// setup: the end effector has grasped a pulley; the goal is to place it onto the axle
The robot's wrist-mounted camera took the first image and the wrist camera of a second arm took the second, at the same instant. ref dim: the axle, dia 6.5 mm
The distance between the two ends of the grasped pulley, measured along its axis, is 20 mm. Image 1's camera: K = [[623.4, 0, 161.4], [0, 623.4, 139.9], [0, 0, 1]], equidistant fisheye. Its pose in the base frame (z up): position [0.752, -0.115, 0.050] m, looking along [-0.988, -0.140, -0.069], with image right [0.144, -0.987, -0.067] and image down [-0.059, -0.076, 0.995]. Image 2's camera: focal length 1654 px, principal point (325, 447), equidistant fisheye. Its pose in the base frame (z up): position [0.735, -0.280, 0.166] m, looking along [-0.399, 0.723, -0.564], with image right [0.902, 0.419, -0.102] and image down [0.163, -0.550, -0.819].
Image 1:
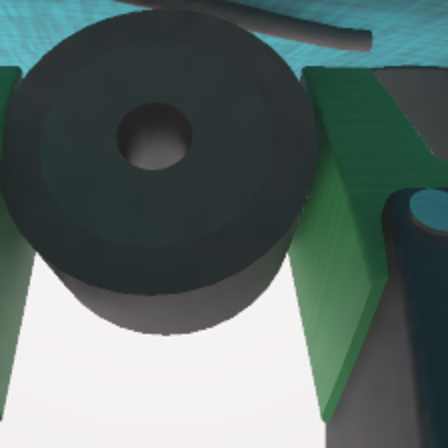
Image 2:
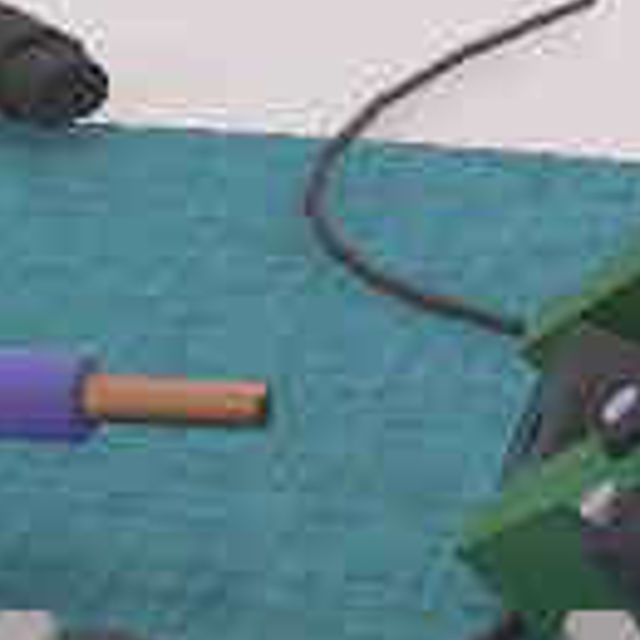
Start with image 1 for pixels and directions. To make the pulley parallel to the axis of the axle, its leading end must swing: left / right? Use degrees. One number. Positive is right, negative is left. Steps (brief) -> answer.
Leading end at (168, 213)
10 mm back along its center line: (161, 178)
If it were straight, that would be at (163, 217)
The difference has a component of 2.0 px left
At about 9.55 px/mm, that's 2.0 / 9.55 = 0.2 mm
Its tail end leans asin(0.2 / 10) = 1° that way, so its leading end points right
Answer: -1
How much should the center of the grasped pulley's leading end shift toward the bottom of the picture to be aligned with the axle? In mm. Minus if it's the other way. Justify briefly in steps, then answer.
Leading end at (168, 213), axle at (129, 181)
Gap along the axis ≈ 35.6 mm
Pushed straight on, it lands at (177, 204)
Its miss has a component of 22.4 px toward the bottom of the picture
Scale that way ≈ 5.63 px/mm
Offset = 22.4 / 5.63 = 4.0 mm
Answer: -4.0
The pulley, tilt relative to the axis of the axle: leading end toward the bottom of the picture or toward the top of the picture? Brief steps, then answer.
Leading end at (168, 213)
10 mm back along its center line: (161, 178)
If it were straight, that would be at (163, 217)
The difference has a component of 38.6 px toward the top of the picture
At about 9.55 px/mm, that's 38.6 / 9.55 = 4.0 mm
Its tail end leans asin(4.0 / 10) = 24° that way, so its leading end points toward the bottom of the picture
Answer: down
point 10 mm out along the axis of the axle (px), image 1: (122, 181)
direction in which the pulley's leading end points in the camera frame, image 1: [0.07, 0.47, 0.88]
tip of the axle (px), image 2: (268, 406)
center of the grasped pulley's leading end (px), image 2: (532, 436)
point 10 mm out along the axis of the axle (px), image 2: (343, 409)
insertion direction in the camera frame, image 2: [-0.97, -0.05, 0.24]
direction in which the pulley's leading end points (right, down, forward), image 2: [-0.94, -0.35, -0.04]
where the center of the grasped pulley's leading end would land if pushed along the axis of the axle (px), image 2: (246, 423)
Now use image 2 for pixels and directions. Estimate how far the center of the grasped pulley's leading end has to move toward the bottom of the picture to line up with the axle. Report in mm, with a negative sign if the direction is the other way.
-2.2
